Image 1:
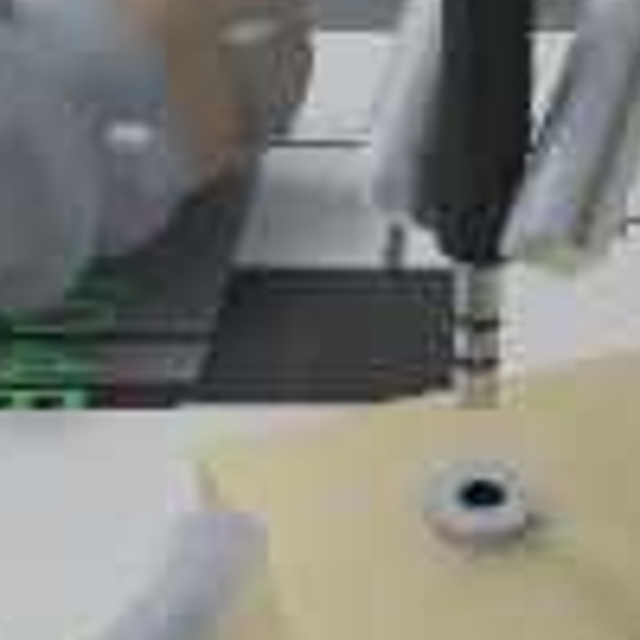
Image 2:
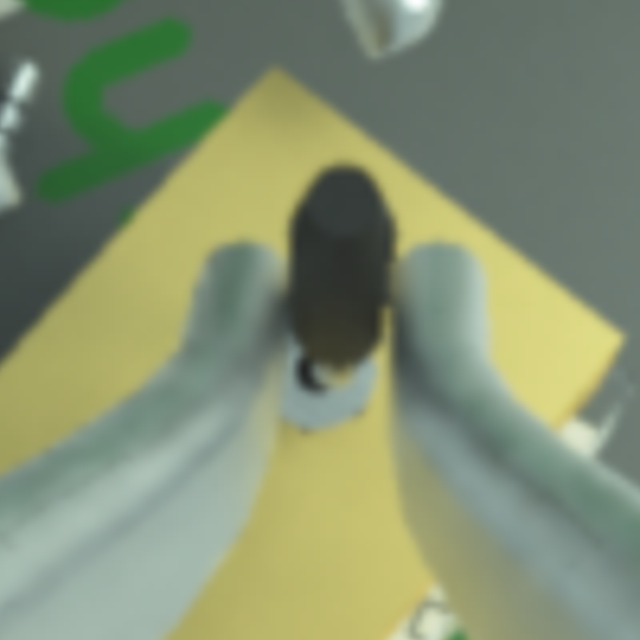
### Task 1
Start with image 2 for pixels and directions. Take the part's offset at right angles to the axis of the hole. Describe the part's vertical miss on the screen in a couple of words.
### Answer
Too far down

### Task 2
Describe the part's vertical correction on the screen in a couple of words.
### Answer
Move it up

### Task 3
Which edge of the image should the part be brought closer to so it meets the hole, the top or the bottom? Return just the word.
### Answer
top

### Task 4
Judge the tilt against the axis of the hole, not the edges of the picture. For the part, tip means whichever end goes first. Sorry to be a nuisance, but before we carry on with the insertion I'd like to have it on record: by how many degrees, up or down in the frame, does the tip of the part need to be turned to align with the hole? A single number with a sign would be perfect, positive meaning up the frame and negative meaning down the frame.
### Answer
-2°

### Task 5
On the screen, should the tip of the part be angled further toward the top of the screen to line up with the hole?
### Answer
No

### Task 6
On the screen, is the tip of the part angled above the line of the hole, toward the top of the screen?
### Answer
Yes

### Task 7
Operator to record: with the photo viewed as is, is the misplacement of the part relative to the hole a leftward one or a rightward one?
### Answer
Rightward

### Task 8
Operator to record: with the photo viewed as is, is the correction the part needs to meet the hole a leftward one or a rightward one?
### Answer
Leftward
